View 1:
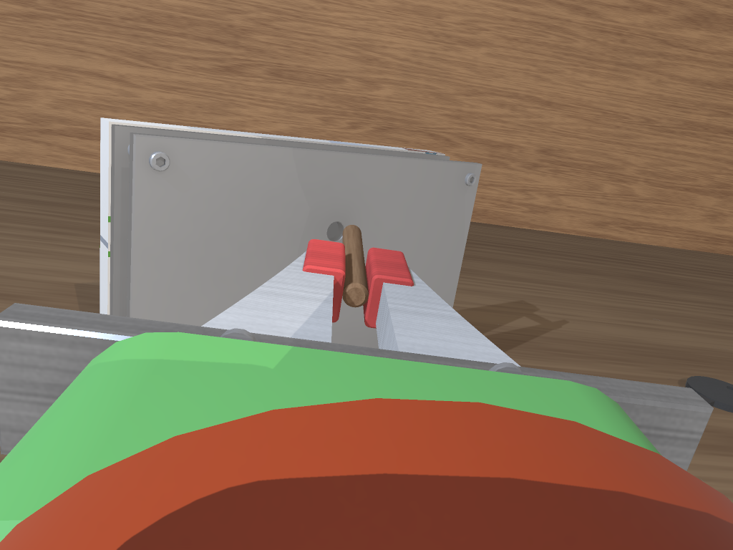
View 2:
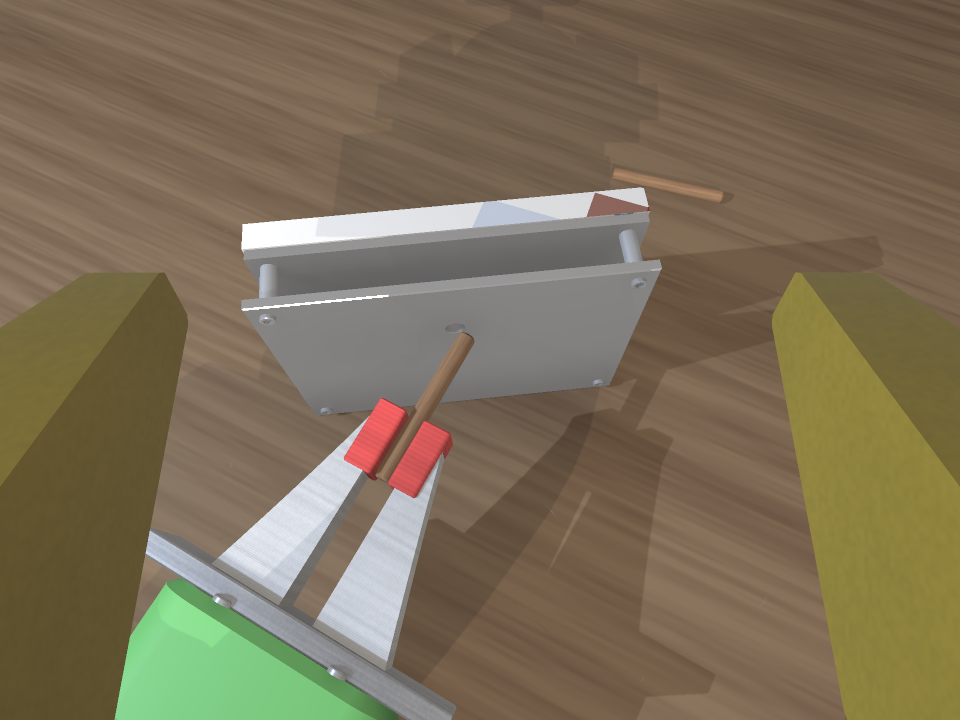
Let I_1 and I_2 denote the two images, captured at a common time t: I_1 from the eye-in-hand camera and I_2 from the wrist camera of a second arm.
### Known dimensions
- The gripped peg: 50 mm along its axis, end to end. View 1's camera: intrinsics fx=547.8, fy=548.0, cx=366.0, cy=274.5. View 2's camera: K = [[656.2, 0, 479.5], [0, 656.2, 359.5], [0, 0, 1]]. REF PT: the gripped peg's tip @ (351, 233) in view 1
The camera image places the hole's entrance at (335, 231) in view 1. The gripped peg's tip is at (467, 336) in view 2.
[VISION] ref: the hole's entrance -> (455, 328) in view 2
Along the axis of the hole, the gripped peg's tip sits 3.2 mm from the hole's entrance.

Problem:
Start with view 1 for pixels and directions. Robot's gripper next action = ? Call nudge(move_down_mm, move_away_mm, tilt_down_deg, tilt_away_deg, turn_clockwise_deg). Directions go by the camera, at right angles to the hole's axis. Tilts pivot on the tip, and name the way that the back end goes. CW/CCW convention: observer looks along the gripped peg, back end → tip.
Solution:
nudge(1.6, -3.2, -14, 32, 0)
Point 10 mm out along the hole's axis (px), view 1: (355, 241)
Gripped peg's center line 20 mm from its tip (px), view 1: (353, 253)
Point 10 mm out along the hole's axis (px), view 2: (458, 358)
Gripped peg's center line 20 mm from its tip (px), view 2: (435, 391)
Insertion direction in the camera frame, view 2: [-0.11, -0.90, 0.41]
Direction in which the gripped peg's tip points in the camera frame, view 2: [0.47, -0.82, 0.32]
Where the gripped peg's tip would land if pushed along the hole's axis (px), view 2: (466, 326)
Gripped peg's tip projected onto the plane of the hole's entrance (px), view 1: (345, 230)
